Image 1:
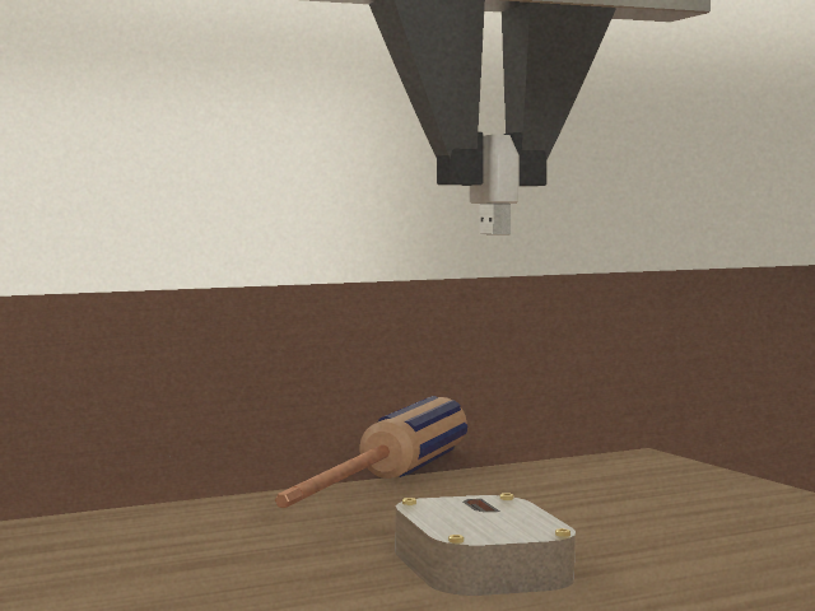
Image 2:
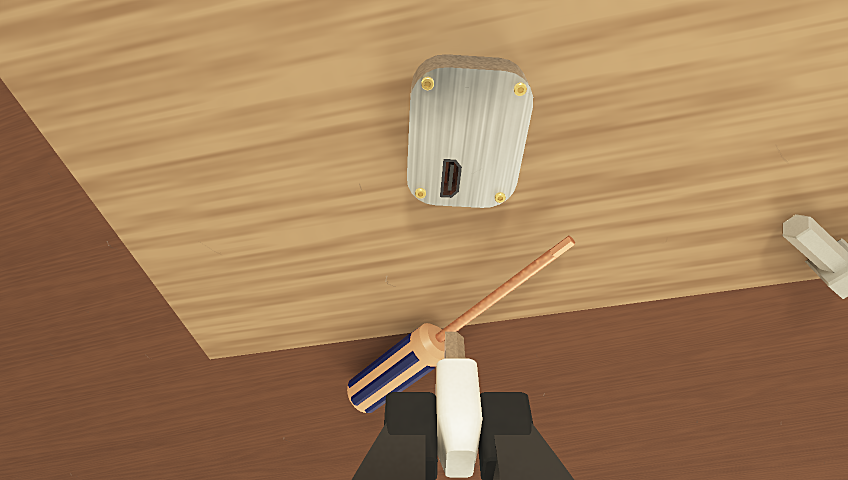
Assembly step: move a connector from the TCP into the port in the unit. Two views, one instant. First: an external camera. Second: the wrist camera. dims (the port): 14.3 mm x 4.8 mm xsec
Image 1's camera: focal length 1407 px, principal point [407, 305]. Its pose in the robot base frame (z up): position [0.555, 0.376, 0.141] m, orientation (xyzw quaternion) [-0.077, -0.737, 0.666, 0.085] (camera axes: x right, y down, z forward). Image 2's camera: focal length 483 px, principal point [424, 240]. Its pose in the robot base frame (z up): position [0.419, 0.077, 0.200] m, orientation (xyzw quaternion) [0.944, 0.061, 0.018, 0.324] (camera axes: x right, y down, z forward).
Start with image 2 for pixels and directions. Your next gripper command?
Swing the connector's back end 2.1 degrees toward the camera, pivoting on its tip. Roll it 3.4 degrees clockwise, as seen from its back end. Shift the connector 2.4 mm right and 1.0 mm toward the camera. Then slide it straight in.
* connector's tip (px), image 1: [493, 234]
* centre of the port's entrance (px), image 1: [479, 505]
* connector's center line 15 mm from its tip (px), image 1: [493, 182]
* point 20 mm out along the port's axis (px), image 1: [481, 438]
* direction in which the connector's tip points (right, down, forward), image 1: [0.00, 1.00, 0.07]
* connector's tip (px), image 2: [453, 349]
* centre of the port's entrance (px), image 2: [450, 179]
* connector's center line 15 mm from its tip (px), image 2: [456, 404]
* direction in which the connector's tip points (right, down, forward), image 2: [0.00, -0.64, 0.77]
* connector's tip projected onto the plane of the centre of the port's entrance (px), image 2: [444, 181]
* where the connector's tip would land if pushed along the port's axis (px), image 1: [485, 504]

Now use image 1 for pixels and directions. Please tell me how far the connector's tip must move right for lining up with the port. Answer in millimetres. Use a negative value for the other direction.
-1.7

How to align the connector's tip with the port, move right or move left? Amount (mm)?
1.7 mm left

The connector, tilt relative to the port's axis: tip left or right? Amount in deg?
1.2 degrees right
